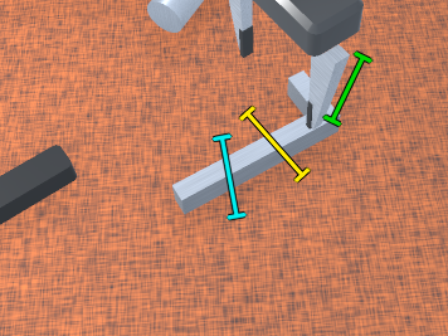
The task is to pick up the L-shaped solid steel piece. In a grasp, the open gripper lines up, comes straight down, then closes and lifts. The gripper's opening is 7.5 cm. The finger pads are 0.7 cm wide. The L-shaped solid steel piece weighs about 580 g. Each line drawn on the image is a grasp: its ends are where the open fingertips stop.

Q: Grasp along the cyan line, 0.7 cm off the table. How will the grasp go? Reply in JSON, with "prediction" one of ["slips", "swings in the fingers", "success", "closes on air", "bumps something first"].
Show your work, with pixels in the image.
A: Open fingertips: (221, 137) and (236, 216)
Way in: clear.
The fingers overlap it by 1.7 cm from their tips.
Width at the pads: 1.9 cm
Once gripped, the pads press on it about 20° from head-on.
Weight: about 580 g
Center of mass: (269, 144), 4.3 cm horizontally from the middle of where it's gripped
That's more twist than the pads can resist.
Answer: {"prediction": "swings in the fingers"}
